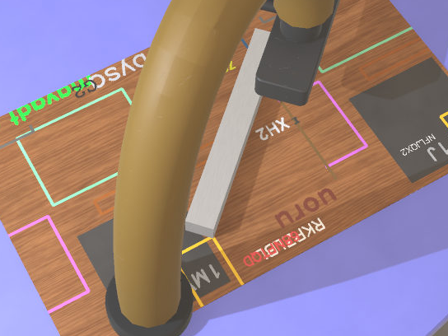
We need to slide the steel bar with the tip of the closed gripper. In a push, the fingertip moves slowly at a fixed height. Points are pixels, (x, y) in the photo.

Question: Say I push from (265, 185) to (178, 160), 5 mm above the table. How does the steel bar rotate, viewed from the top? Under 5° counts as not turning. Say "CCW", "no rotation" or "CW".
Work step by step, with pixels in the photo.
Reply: In the photo, it goes mostly left.
The center of mass is at (235, 128).
The push's line passes below the center of mass.
Pushing left, below the center of mass, turns it clockwise.
Answer: CW
